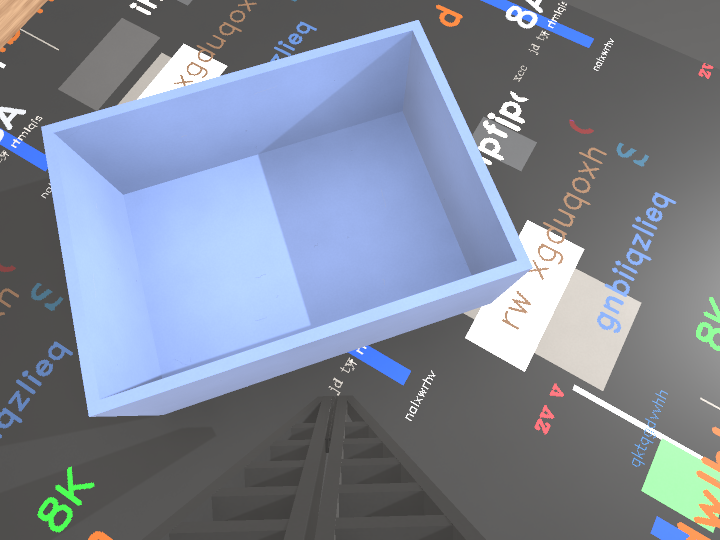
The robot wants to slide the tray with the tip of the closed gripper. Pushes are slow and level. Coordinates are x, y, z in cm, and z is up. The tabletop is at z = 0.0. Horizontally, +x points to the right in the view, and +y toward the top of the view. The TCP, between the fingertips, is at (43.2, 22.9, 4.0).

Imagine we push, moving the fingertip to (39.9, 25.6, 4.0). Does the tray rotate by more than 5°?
Yes

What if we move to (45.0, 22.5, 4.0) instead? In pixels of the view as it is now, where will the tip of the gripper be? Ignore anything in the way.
(388, 416)

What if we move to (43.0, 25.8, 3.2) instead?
(331, 323)

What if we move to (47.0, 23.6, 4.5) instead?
(447, 380)
